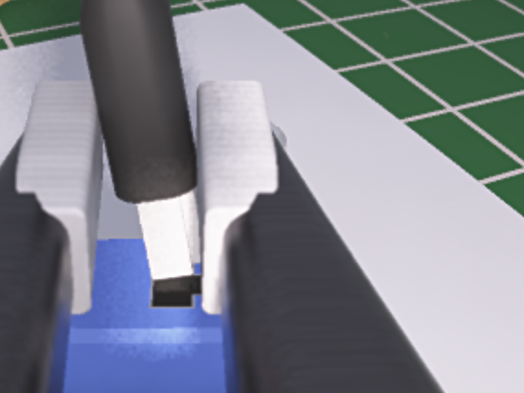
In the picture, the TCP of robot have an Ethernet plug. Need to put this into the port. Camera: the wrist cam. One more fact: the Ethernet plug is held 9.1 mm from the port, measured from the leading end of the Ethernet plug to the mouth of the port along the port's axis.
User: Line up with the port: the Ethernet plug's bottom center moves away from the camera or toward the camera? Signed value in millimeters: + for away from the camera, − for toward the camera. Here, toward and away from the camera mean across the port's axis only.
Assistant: 4.6

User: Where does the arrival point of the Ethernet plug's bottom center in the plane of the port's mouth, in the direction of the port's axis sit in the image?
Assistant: (174, 301)

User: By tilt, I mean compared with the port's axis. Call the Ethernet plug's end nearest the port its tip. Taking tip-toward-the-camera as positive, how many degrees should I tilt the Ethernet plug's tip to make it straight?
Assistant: -6.9 degrees

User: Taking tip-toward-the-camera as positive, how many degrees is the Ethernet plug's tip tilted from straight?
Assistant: 6.9 degrees

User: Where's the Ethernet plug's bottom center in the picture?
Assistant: (173, 259)

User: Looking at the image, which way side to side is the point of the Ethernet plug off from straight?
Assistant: Right

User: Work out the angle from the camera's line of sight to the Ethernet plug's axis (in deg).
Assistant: 60.0 degrees

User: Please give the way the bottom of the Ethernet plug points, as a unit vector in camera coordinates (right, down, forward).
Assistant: [0.17, 0.91, 0.39]

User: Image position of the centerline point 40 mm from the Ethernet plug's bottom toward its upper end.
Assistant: (129, 34)

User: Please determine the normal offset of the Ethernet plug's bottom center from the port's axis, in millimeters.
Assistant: 4.6 mm
